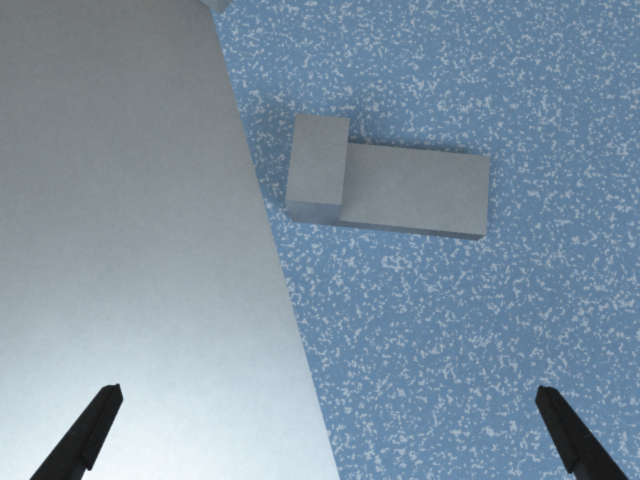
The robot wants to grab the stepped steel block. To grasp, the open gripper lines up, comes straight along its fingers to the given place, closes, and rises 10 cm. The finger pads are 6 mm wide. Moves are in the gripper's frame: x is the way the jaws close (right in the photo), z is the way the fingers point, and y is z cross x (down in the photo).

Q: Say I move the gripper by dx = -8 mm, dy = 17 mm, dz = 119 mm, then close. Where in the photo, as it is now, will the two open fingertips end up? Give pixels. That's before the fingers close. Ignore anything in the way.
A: (200, 231) and (423, 230)

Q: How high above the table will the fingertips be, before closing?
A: 11 mm

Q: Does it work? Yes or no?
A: No
